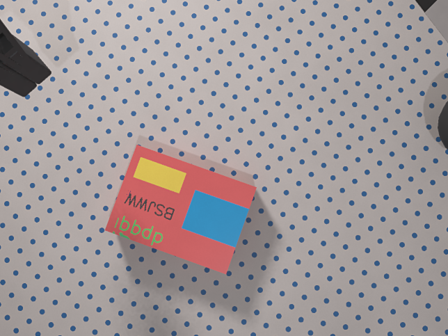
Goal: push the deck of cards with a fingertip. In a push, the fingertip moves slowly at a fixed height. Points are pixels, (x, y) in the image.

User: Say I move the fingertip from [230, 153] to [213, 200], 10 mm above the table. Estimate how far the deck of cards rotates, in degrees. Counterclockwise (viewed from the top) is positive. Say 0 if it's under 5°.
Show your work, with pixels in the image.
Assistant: In the image, it goes mostly down.
The center of mass is at [183, 208].
The push's line passes right of the center of mass.
Pushing down, right of the center of mass, turns it clockwise.
Answer: -25
